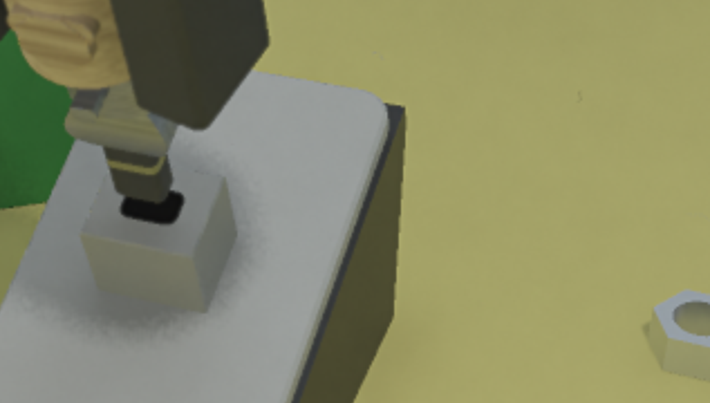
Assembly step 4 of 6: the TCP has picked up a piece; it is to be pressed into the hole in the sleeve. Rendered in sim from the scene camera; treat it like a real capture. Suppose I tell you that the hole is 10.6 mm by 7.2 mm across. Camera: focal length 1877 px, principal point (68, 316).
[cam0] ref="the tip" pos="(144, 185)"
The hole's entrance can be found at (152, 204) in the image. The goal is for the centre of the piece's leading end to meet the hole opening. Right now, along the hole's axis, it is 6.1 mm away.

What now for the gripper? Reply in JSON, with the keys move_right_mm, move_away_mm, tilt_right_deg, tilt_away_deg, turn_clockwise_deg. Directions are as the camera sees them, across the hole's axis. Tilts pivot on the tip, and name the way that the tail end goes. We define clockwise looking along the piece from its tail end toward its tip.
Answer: {"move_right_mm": 0.4, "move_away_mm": 0.2, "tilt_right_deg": 0, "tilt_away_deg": 0, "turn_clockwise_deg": 0}
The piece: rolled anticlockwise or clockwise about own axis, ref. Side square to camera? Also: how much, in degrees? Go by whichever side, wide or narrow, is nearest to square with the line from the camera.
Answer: 32° clockwise
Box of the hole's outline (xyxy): [119, 184, 184, 225]
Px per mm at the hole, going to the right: 5.9
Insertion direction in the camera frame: [0.19, 0.52, 0.83]
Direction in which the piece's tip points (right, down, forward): [0.19, 0.52, 0.83]
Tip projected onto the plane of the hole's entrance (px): (150, 206)
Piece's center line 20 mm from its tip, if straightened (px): (124, 112)
